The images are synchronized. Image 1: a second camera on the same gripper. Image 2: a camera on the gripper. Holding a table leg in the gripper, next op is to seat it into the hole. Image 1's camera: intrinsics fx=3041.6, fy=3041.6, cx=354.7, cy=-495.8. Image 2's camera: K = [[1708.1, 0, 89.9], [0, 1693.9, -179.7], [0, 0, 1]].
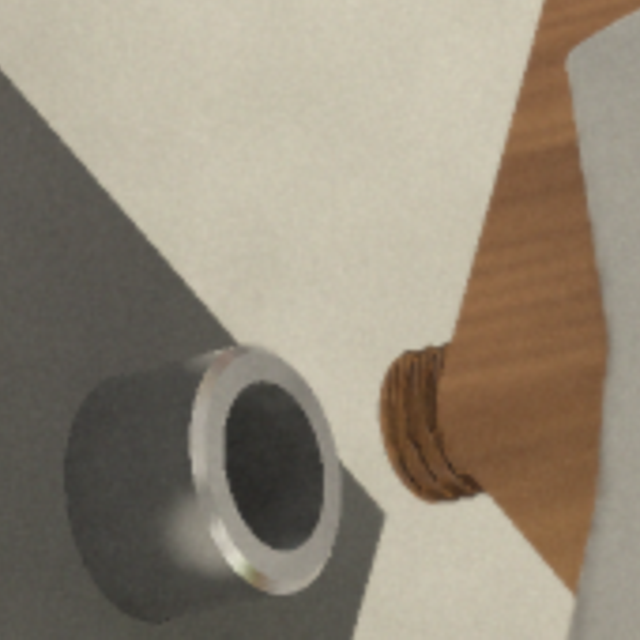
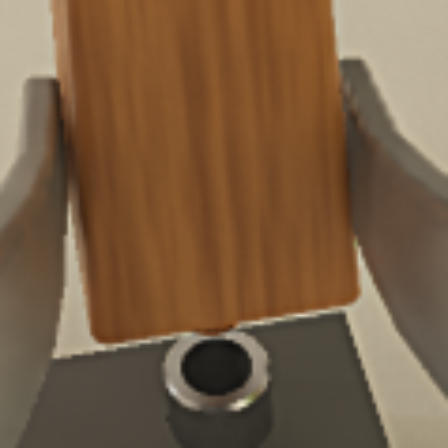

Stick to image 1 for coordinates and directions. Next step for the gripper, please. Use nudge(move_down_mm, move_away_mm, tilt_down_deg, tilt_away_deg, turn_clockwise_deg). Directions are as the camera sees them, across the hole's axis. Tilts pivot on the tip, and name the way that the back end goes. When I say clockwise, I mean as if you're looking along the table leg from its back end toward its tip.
nudge(0.1, -0.1, 0, 0, 0)
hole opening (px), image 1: [274, 465]
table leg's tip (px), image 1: [419, 428]
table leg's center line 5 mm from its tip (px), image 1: [525, 403]
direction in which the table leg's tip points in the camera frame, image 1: [-0.80, 0.34, 0.49]
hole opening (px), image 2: [216, 366]
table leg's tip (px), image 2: [211, 312]
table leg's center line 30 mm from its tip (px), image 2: [189, 56]
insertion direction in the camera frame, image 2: [0.10, 0.85, 0.53]
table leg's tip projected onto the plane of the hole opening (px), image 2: [216, 365]
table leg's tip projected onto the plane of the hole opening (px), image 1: [275, 463]
